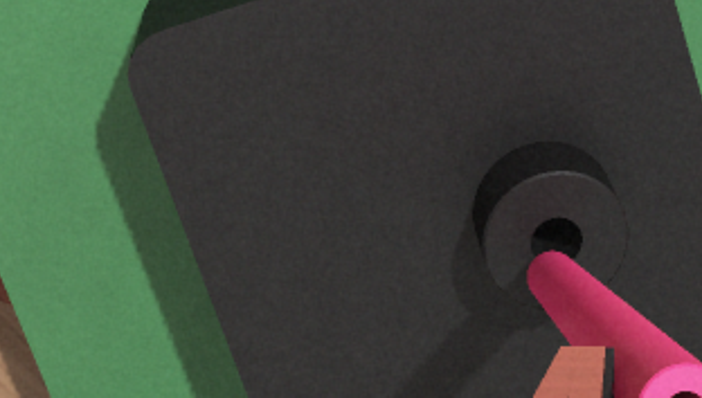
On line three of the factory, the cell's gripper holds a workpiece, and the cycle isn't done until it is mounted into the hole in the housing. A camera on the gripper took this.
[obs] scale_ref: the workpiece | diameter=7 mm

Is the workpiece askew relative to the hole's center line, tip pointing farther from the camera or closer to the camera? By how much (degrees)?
farther, 21°

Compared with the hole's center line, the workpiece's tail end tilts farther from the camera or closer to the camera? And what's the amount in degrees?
closer, 21°

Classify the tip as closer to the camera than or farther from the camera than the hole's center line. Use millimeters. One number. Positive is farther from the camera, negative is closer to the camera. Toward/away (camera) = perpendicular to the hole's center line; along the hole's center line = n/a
2.8

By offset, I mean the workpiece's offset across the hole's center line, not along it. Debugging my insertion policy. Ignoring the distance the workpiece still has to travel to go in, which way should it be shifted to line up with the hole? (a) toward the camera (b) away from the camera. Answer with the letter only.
a
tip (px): (551, 276)
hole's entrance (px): (556, 242)
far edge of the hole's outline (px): (564, 264)
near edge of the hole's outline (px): (548, 219)
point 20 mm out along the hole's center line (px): (581, 305)
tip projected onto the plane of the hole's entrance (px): (547, 264)
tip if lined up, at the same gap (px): (560, 253)
